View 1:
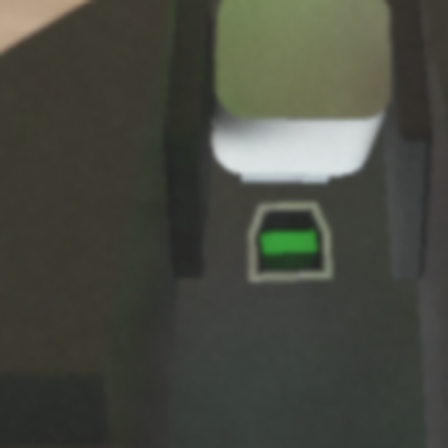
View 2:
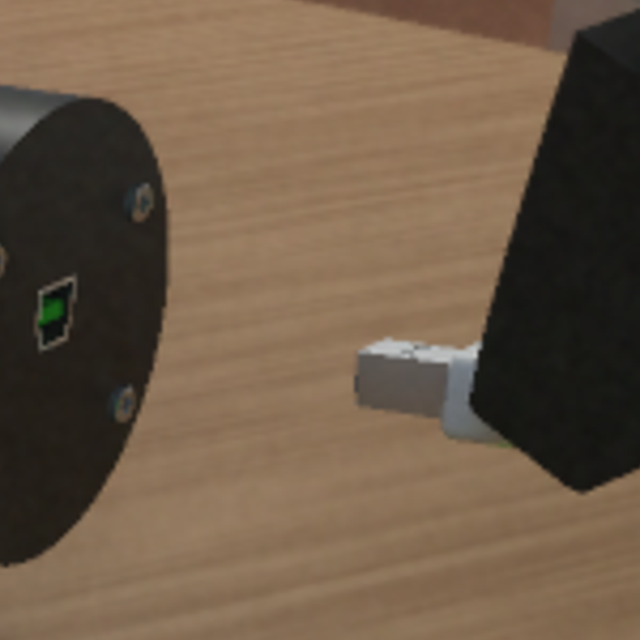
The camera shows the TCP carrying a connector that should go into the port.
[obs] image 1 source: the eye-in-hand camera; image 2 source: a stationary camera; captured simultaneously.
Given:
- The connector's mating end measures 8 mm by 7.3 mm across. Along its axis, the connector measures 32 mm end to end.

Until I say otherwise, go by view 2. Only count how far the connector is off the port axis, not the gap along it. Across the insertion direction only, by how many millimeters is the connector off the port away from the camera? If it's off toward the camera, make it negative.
+2.5 mm
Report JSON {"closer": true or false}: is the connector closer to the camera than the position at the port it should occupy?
{"closer": false}
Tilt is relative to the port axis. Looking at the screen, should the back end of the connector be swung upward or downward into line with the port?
downward
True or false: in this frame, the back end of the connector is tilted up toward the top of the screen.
True
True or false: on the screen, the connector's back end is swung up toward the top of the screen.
True
